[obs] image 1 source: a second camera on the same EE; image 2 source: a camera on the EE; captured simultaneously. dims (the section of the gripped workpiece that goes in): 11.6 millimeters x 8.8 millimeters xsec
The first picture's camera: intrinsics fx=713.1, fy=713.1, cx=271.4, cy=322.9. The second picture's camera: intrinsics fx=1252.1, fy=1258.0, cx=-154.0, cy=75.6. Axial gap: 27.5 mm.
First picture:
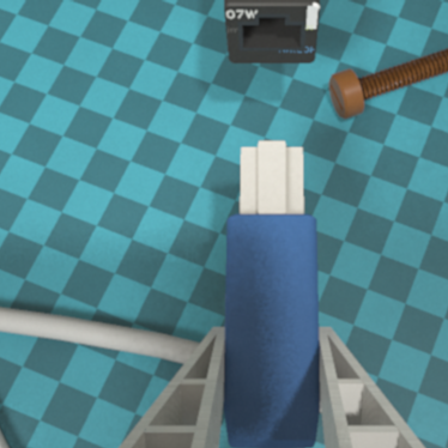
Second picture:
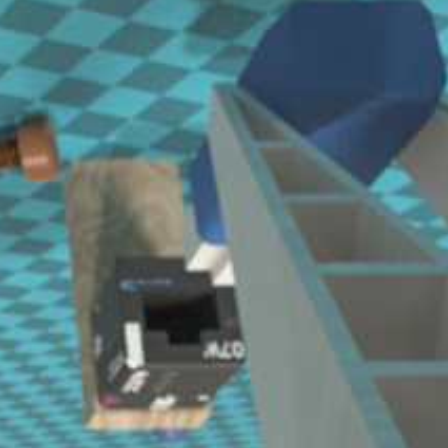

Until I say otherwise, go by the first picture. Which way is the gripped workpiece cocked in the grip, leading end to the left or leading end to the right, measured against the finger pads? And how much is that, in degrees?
0°
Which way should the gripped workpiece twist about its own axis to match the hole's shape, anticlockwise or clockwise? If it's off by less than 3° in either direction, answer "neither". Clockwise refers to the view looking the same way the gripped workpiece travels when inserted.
neither
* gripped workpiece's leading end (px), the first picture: (271, 155)
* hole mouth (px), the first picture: (271, 36)
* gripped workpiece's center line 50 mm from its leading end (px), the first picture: (271, 412)
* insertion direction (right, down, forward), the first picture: [0.00, -0.96, 0.29]
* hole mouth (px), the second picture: (180, 309)
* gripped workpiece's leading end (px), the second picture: (224, 246)
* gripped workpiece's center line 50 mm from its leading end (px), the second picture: (348, 71)
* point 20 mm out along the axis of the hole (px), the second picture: (211, 265)
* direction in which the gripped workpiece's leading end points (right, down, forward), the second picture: [0.01, 0.48, 0.88]
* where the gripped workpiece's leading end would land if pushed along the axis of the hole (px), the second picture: (180, 310)
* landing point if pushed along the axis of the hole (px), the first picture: (271, 36)
